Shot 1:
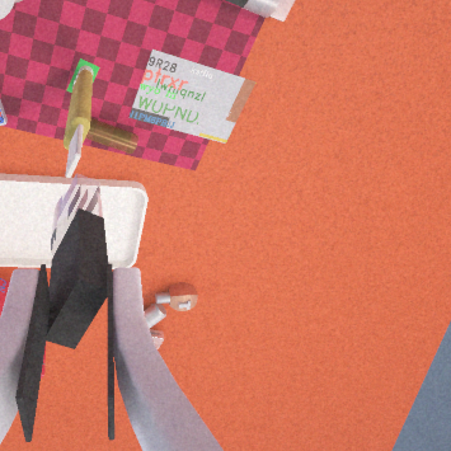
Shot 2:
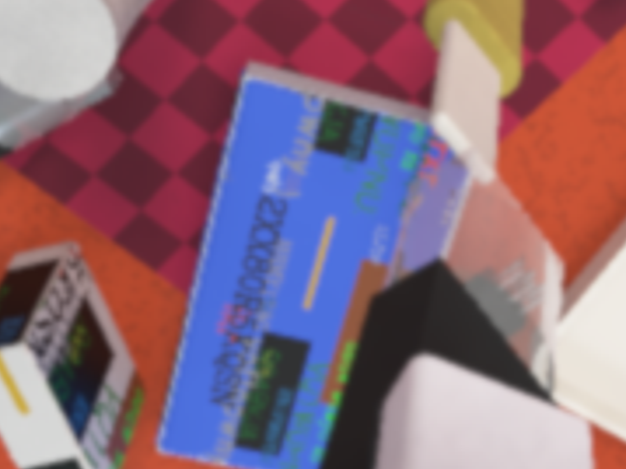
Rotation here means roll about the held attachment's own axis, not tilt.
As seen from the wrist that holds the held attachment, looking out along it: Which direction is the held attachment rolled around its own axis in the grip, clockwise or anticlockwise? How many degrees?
27° clockwise
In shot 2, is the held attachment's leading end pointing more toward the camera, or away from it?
Away
